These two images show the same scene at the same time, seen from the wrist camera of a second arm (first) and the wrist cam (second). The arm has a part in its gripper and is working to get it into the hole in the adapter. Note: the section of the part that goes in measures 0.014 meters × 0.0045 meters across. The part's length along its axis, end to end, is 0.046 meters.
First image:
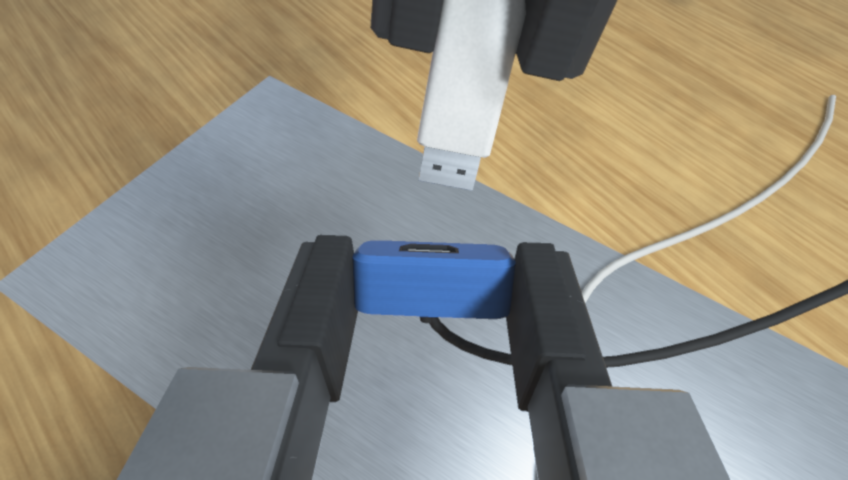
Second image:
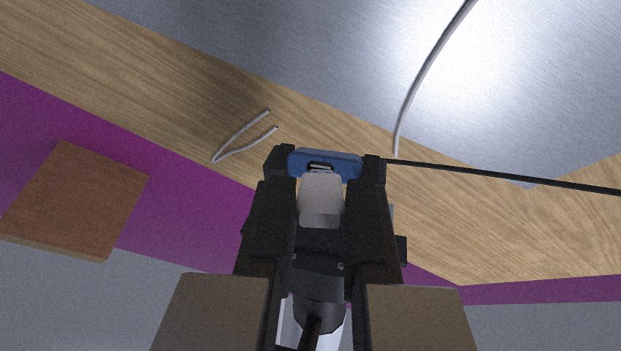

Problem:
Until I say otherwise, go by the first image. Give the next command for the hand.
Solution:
Tilt the part's tail end 9.5 deg left and 4.0 deg away from the camera, pivoting on its tip. Twist it 3.2 deg clockwise, as seen from its tail end. Move the part 4 mm left and 2 mm toward the camera. Then push it straight in.
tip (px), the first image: [445, 183]
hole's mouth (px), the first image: [429, 248]
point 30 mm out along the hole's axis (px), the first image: [432, 133]
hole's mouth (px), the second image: [320, 167]
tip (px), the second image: [321, 173]
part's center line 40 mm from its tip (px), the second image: [319, 211]
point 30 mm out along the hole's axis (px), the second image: [308, 182]
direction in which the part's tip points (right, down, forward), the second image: [0.05, -0.35, 0.93]
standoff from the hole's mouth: 17 mm
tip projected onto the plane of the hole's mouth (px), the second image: [327, 165]
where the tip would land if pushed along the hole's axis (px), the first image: [442, 246]
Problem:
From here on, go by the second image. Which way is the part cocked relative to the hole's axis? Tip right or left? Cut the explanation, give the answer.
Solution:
left
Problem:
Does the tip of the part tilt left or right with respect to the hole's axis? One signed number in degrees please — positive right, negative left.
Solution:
-9.1
